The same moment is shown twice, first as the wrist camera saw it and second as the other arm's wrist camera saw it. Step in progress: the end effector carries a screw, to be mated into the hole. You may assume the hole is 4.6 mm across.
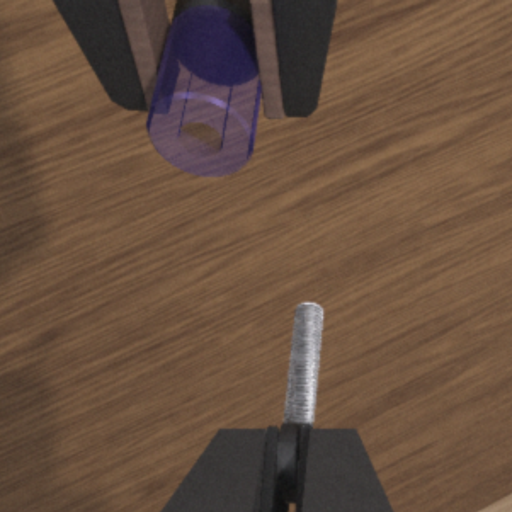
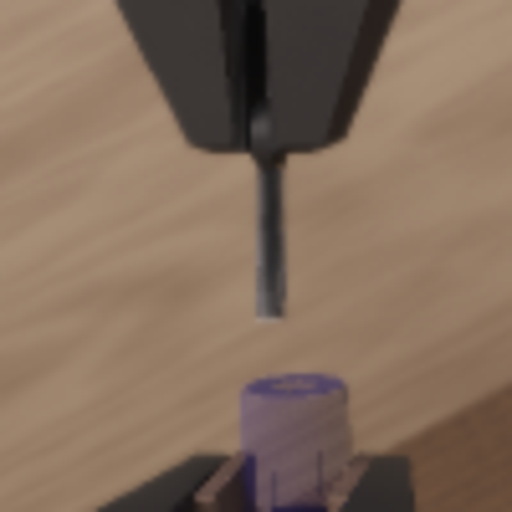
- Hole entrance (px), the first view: (200, 140)
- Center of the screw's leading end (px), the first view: (309, 310)
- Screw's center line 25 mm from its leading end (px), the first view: (293, 475)
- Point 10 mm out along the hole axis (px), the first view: (186, 210)
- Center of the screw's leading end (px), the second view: (271, 317)
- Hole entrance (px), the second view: (295, 385)
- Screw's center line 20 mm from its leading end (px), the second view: (270, 160)
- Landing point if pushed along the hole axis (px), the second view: (271, 333)
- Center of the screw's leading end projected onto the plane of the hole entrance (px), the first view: (310, 298)

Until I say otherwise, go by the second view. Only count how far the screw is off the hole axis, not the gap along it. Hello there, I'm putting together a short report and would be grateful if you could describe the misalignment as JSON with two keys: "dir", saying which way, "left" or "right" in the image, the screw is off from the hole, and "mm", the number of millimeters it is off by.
{"dir": "left", "mm": 2.5}

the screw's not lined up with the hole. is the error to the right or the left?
to the left

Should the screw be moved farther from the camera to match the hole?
No

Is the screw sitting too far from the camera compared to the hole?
Yes
